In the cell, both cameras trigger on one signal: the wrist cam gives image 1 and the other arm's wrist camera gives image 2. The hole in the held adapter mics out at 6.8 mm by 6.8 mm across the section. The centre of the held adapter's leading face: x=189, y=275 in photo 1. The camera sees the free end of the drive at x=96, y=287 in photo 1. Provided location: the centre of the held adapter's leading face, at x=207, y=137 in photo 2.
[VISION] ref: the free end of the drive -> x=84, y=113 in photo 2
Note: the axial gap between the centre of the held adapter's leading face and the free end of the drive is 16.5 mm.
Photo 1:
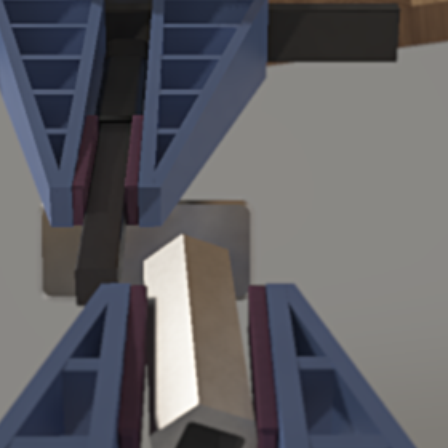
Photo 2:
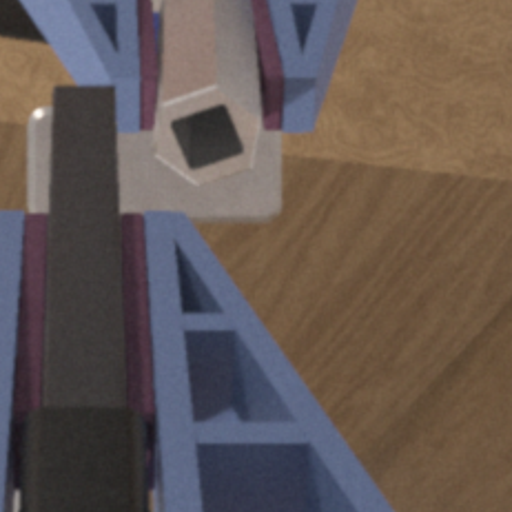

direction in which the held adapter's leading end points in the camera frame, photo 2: [-0.05, 0.42, -0.91]
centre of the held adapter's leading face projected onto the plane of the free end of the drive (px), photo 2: x=217, y=209
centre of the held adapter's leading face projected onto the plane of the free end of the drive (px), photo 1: x=189, y=220
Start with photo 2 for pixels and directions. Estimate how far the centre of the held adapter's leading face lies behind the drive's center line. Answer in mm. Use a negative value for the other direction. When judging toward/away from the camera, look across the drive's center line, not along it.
12.1
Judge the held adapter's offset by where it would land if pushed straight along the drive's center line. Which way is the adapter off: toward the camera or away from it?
Away from the camera, 12.1 mm.
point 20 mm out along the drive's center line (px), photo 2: x=84, y=34
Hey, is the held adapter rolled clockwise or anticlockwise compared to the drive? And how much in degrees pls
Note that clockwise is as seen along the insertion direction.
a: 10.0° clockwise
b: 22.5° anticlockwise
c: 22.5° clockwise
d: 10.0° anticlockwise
c
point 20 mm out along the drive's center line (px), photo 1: x=86, y=361
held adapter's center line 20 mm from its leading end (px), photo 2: x=205, y=63
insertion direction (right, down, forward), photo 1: [-0.02, -0.43, 0.90]
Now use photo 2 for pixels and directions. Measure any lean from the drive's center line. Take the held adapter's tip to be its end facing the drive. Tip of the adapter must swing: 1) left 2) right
2
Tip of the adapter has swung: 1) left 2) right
1
